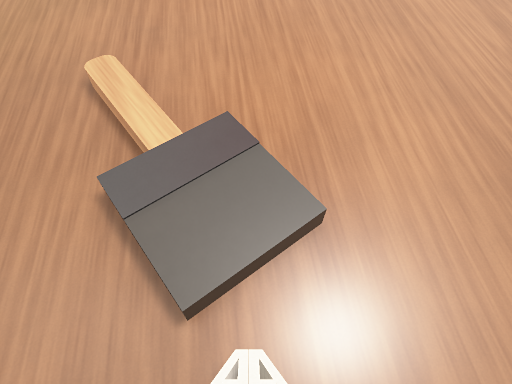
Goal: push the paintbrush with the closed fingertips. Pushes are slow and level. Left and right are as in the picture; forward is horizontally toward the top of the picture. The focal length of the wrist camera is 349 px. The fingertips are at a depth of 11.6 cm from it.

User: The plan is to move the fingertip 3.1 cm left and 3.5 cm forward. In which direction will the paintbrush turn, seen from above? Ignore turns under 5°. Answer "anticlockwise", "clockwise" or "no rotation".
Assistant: clockwise
